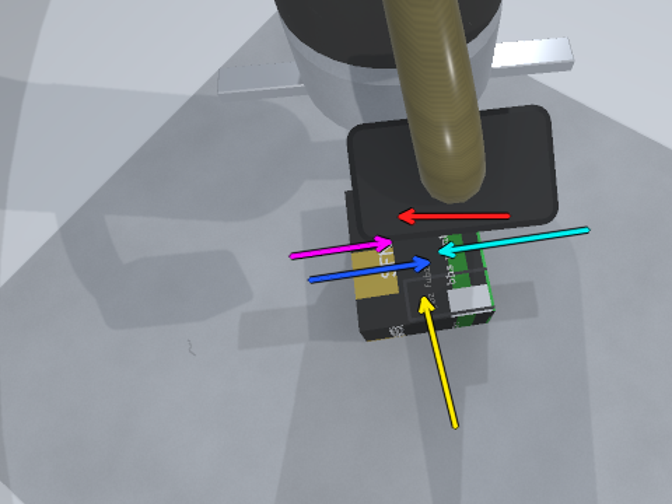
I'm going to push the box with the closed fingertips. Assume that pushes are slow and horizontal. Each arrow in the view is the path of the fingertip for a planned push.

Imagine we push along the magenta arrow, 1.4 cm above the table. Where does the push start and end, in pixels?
From [292, 256] to [388, 242]

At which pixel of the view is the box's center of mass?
[417, 257]

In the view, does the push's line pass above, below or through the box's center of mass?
Above it

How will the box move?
It slides, and turns clockwise by about 5° (seen from above).
